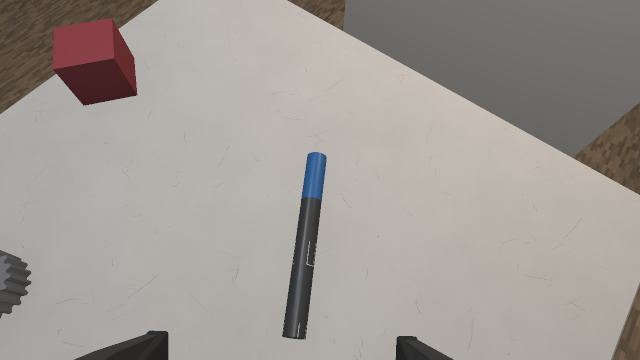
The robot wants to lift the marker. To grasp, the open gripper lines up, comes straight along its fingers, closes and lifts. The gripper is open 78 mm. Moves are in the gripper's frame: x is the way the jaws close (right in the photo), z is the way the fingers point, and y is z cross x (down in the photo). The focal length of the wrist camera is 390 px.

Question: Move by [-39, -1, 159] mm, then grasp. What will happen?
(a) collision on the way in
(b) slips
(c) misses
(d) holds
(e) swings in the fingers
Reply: a
